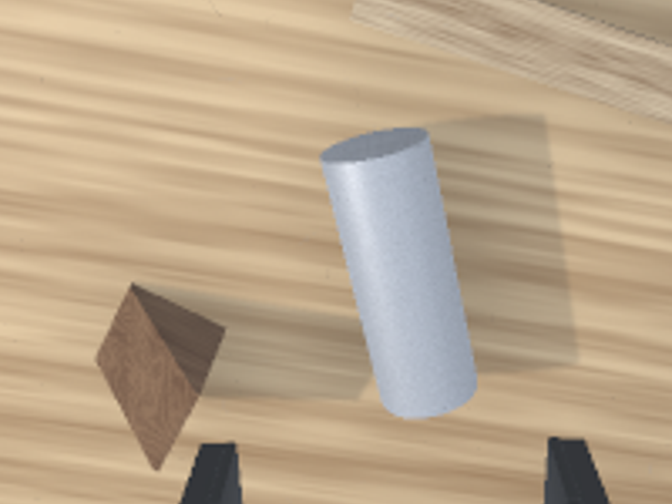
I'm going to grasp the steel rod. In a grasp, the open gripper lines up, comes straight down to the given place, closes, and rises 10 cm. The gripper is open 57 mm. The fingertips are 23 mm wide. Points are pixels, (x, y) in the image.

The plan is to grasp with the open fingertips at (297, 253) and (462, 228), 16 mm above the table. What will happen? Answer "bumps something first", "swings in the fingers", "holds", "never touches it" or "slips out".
holds
